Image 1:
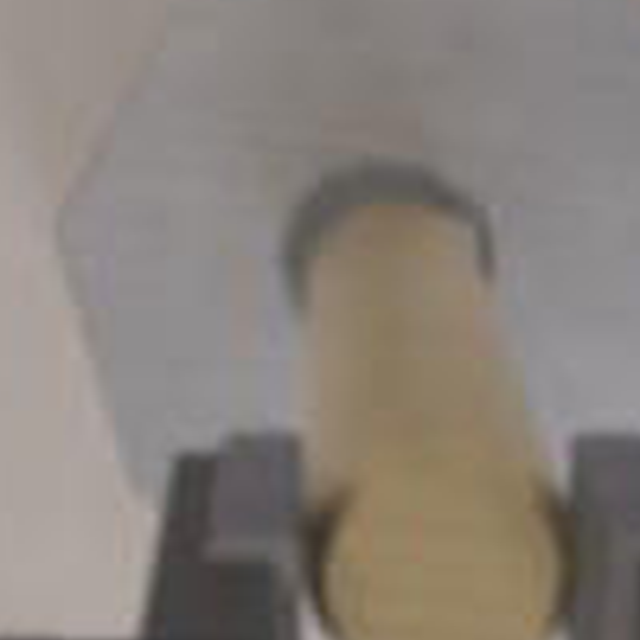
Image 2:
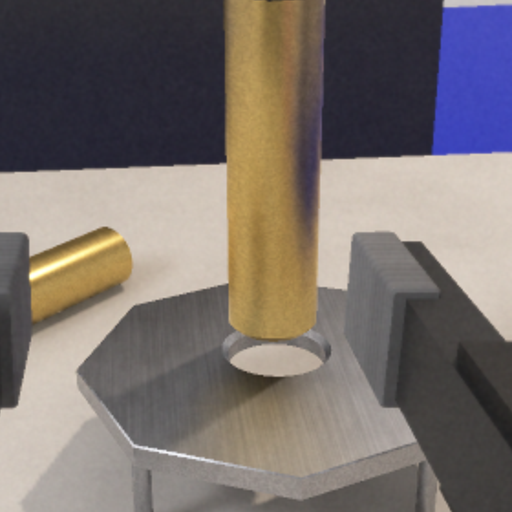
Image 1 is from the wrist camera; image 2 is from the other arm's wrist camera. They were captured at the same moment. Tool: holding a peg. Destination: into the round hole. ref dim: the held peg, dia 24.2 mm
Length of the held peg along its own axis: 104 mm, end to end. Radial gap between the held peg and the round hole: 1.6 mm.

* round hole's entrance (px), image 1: (387, 259)
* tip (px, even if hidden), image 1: (393, 283)
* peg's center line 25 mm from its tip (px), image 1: (402, 331)
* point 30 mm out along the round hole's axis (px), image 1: (396, 314)
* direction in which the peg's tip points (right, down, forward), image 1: [0.00, -0.36, 0.93]
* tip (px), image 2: (272, 324)
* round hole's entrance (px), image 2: (276, 348)
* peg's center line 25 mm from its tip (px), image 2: (272, 241)
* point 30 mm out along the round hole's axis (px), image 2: (276, 251)
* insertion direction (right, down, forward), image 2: [0.05, 0.91, 0.42]
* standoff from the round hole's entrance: 8 mm
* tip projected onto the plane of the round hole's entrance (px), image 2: (272, 350)
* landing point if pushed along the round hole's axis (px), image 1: (391, 269)

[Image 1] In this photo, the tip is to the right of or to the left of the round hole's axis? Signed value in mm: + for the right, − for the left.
1

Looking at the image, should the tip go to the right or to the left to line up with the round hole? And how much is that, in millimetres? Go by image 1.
left, 1 mm

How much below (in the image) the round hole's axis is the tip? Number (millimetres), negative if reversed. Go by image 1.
1

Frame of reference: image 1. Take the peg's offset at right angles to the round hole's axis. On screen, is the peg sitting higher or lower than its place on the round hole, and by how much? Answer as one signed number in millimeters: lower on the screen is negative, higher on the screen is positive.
-1 mm
